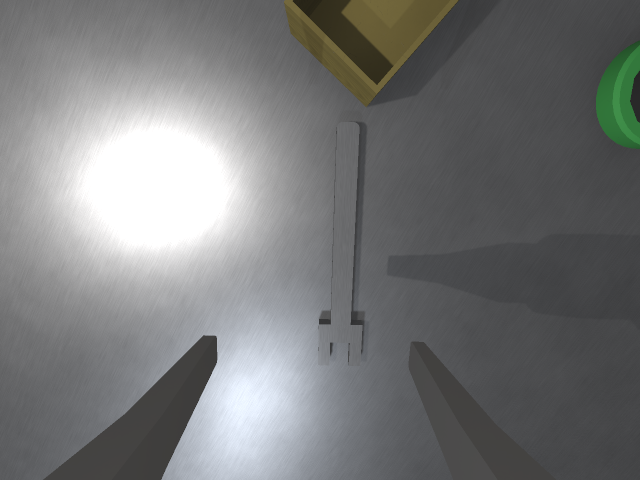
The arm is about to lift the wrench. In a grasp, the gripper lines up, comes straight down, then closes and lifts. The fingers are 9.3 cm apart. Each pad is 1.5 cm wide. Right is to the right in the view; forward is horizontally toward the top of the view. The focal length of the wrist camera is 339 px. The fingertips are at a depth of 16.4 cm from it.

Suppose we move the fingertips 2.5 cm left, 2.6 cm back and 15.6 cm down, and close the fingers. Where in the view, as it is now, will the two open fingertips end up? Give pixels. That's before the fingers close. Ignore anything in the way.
[241, 285] and [339, 288]

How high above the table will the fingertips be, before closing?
0.4 cm

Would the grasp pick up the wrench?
No.
